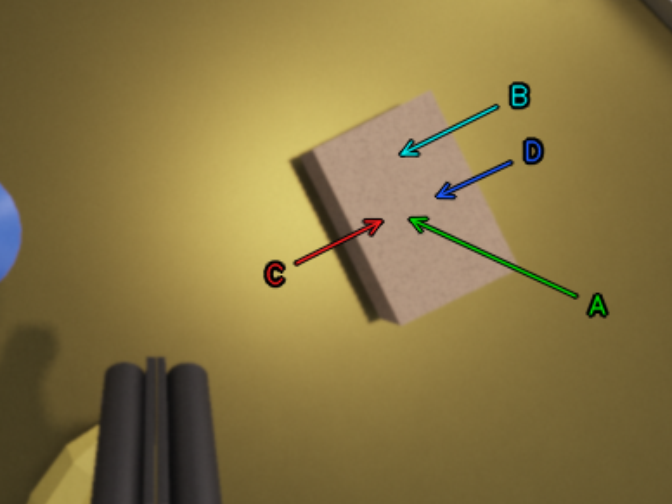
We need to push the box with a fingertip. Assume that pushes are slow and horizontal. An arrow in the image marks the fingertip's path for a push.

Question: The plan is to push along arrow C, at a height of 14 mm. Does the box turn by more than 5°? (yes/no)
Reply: no
